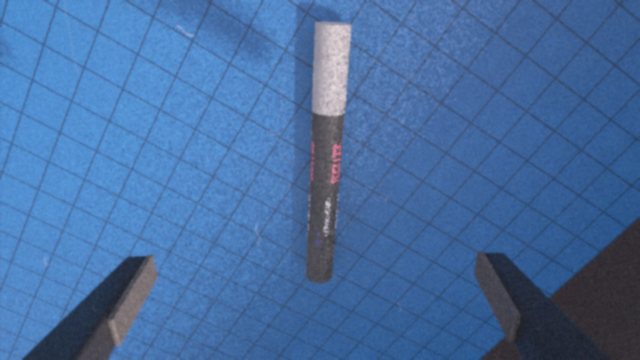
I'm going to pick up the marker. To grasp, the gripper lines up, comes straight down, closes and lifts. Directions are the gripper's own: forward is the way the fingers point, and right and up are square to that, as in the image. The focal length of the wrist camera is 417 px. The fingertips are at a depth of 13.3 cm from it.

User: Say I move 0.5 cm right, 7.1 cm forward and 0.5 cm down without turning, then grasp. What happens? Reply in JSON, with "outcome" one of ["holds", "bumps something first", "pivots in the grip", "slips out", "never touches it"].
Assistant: {"outcome": "never touches it"}

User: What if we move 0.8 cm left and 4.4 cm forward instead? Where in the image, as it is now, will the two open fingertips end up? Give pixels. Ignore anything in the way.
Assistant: [175, 199] and [421, 196]

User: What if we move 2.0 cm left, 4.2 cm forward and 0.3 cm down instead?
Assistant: [145, 208] and [391, 205]

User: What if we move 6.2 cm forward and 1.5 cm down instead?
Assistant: [209, 209] and [426, 206]

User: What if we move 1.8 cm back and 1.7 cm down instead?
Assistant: [145, 348] and [486, 346]
